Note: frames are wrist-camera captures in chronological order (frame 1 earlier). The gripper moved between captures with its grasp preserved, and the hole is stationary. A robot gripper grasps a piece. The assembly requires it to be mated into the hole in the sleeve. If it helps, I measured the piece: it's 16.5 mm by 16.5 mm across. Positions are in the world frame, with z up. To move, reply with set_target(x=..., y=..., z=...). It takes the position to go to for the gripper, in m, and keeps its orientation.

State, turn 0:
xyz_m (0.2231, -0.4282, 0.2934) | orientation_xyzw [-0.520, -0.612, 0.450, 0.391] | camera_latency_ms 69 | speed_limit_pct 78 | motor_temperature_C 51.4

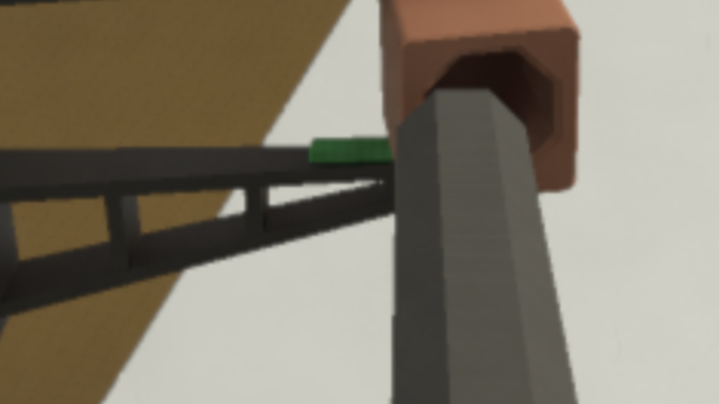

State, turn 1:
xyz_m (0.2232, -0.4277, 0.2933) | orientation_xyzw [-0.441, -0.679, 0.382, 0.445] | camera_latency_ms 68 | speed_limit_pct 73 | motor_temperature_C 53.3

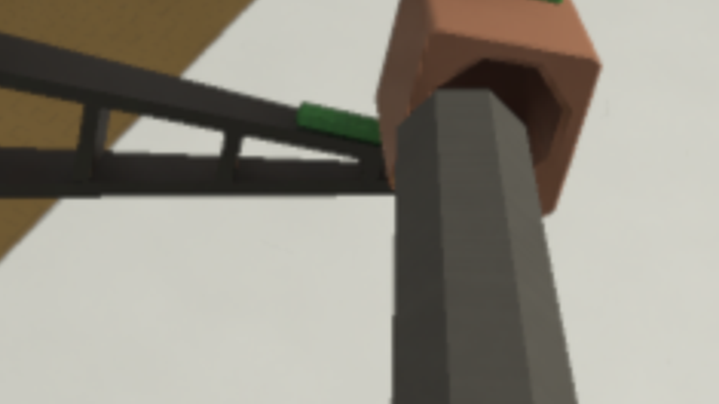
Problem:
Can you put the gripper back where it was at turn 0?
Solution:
set_target(x=0.2231, y=-0.4282, z=0.2934)

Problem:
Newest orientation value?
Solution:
[-0.441, -0.679, 0.382, 0.445]
